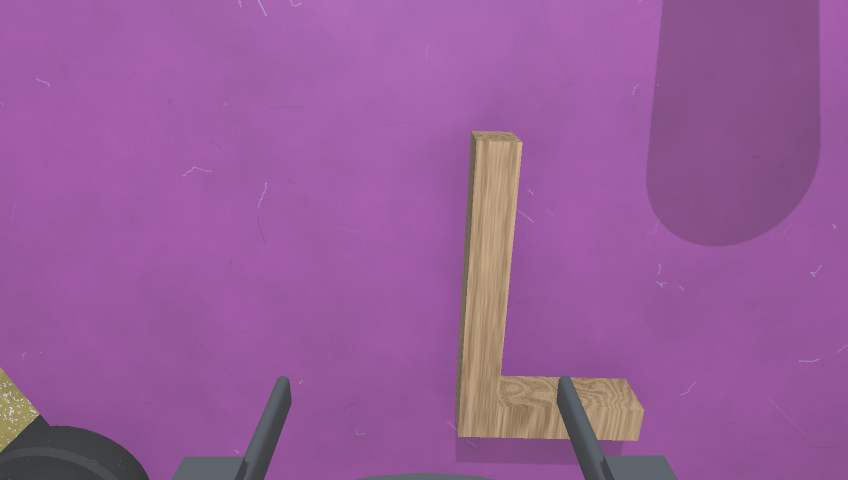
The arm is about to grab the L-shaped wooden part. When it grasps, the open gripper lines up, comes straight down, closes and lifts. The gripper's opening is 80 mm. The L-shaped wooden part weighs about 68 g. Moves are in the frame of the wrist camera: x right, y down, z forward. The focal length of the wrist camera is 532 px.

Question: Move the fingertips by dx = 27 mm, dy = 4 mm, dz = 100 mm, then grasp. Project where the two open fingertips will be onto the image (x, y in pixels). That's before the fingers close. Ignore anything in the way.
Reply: (397, 340) and (561, 340)

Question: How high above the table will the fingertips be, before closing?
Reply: 20 mm

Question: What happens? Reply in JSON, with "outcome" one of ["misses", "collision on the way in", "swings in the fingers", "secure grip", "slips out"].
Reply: {"outcome": "secure grip"}

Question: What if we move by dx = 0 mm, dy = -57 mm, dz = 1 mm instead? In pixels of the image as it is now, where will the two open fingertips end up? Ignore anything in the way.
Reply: (291, 202) and (556, 201)

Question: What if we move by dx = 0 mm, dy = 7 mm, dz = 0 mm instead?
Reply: (291, 413) and (556, 412)
